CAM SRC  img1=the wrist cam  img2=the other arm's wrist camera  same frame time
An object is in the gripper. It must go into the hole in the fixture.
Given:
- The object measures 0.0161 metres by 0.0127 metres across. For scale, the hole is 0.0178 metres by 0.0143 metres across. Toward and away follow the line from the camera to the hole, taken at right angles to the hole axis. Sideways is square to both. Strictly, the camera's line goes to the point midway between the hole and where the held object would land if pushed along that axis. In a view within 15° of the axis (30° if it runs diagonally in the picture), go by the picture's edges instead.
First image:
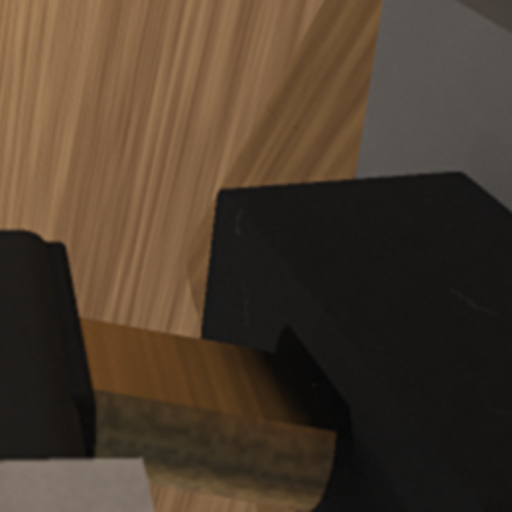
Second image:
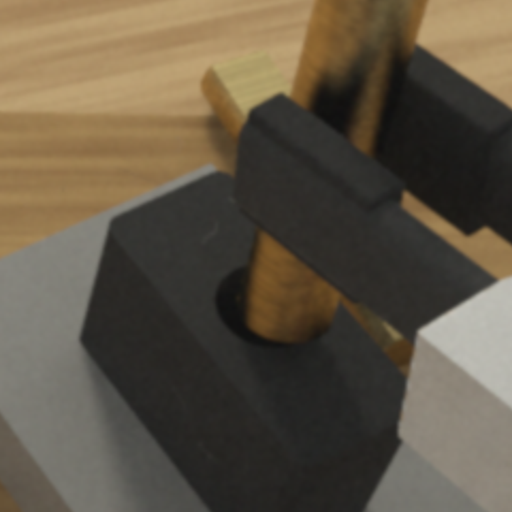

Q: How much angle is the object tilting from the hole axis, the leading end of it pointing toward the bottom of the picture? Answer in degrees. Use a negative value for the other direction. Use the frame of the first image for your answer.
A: 15
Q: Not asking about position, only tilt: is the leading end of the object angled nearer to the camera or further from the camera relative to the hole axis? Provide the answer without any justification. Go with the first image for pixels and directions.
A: nearer
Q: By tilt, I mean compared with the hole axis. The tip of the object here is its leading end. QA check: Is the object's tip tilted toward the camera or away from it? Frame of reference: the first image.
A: The tip is tilted 4° toward the camera.
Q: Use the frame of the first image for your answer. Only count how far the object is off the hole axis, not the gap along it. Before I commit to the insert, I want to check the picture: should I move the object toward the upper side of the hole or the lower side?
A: Move it toward the upper side in the picture.
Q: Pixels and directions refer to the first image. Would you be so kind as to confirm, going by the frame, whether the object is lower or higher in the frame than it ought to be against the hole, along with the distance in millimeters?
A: Lower, 2.7 mm
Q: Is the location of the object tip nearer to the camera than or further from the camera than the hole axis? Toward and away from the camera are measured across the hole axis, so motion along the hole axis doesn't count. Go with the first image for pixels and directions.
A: nearer
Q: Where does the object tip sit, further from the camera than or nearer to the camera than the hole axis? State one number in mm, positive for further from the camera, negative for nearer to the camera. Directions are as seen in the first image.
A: -3.0
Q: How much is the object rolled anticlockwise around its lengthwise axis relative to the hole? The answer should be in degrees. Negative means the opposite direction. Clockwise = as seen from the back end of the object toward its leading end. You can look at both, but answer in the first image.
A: 4
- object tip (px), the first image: [309, 430]
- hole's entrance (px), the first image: [310, 403]
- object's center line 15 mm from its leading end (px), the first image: [174, 405]
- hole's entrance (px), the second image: [266, 305]
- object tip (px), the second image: [283, 314]
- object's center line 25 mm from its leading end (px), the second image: [317, 193]
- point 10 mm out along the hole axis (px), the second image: [280, 270]
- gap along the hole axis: 2.2 mm
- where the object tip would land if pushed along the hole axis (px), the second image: [280, 322]
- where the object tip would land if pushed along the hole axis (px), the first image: [328, 427]
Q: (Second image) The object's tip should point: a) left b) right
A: a
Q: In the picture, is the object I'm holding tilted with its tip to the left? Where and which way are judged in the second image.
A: No
